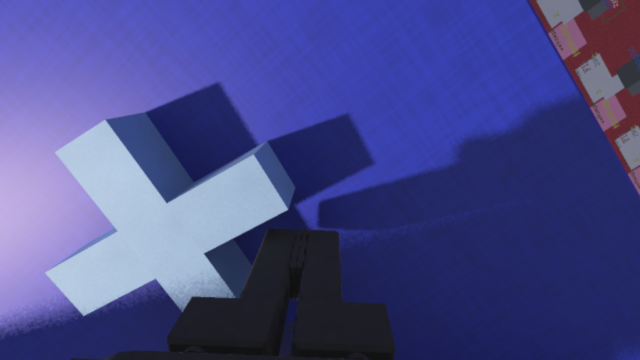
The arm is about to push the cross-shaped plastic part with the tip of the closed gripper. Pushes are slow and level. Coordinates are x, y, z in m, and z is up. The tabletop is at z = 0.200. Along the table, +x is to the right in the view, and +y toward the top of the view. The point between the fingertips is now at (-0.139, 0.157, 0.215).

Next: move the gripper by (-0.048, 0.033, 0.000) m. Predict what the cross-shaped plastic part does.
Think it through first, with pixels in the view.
The push goes from (302, 242) to (182, 166).
In the view, it goes mostly left.
The center of mass is at (175, 228).
The push's line passes above the center of mass.
Pushing left, above the center of mass, turns it counterclockwise.
Answer: It slides, and turns counterclockwise by about 45° (seen from above).

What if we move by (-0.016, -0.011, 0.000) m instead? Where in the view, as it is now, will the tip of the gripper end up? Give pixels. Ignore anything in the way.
(265, 265)

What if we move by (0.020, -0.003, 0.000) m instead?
(349, 249)

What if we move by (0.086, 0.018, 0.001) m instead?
(517, 207)

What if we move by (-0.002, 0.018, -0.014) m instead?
(300, 191)

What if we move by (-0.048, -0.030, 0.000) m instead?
(198, 301)

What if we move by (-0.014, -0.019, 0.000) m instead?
(273, 281)
